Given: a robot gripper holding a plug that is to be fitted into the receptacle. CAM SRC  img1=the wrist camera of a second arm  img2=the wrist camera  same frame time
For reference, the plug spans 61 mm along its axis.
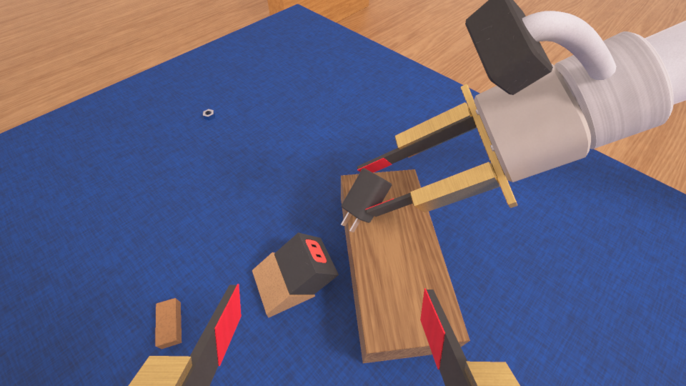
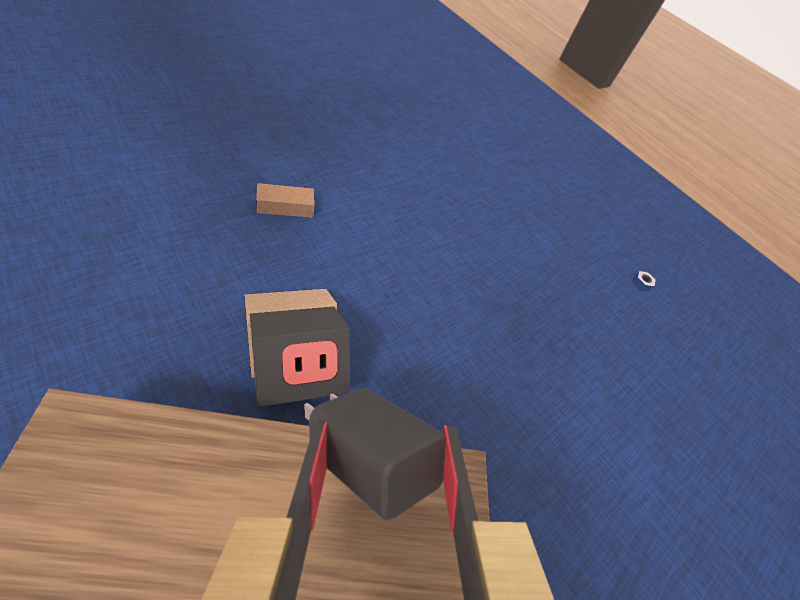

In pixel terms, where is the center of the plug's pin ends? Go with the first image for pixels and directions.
[347, 228]

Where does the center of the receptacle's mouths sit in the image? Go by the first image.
[316, 250]

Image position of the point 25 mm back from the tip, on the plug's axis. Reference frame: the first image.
[359, 207]

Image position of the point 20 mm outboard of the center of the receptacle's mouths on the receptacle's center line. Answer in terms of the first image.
[329, 239]

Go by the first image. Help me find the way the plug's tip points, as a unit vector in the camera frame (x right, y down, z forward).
[-0.49, 0.87, 0.08]

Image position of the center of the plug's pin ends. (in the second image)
[318, 404]

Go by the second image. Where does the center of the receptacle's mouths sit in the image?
[310, 363]

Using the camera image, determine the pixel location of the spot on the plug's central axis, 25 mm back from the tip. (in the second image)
[353, 429]

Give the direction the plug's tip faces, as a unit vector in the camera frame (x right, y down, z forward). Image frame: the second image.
[-0.68, -0.22, 0.70]

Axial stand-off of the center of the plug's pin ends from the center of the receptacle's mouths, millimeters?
43.2 mm

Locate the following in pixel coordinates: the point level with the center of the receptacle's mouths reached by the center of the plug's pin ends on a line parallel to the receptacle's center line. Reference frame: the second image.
[303, 363]

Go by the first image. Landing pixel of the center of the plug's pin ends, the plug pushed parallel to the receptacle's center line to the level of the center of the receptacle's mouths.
[317, 253]

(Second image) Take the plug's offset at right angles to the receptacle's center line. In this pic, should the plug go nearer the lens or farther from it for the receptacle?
Farther

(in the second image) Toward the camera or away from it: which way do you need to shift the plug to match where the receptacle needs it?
Away

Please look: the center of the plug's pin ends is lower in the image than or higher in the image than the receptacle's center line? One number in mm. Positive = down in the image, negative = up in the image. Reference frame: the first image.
3.0

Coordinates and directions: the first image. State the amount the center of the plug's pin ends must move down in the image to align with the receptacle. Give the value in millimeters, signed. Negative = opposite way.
-3.0

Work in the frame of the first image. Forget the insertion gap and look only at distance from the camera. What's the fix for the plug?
Move it away from the camera.
